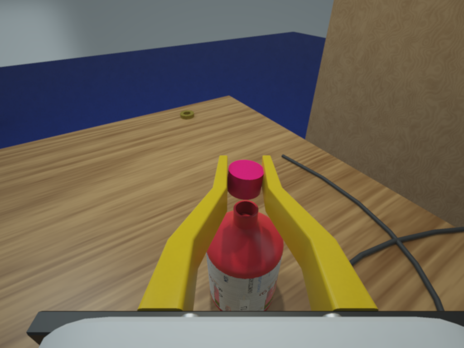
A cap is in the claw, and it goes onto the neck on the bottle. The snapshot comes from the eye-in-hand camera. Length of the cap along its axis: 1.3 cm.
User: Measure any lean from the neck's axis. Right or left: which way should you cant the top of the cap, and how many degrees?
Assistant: Left, 4 degrees

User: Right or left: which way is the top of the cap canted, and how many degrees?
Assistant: Right, 4 degrees

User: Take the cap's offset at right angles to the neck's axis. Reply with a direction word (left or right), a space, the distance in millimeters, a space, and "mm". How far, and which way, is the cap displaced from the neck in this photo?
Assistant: left 2 mm
